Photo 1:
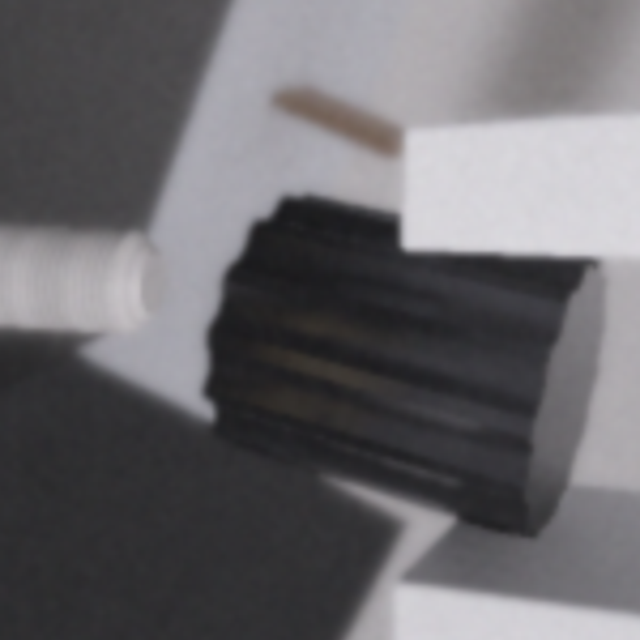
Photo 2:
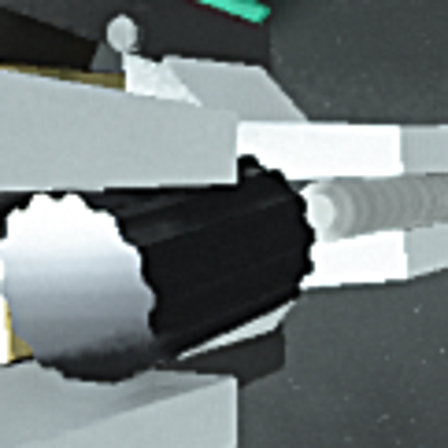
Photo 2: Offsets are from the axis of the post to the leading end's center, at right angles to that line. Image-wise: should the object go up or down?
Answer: Up
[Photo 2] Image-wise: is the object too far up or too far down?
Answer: Too far down
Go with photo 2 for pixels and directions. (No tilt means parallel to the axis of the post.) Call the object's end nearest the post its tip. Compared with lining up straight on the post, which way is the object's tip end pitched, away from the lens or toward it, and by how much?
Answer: Toward the lens, 9°
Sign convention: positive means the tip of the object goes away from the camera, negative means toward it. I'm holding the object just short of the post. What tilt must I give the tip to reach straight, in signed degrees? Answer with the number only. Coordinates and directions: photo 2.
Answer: 9
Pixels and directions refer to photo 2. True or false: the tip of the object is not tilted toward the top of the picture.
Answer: False
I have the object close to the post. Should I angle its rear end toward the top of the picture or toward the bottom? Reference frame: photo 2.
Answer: Top
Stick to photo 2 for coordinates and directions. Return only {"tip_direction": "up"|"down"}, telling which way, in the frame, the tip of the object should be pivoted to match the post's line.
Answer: {"tip_direction": "down"}
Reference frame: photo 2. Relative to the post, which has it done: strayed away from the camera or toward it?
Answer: away
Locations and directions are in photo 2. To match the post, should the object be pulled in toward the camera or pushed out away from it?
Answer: Pulled in
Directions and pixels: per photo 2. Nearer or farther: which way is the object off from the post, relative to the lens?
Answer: Farther
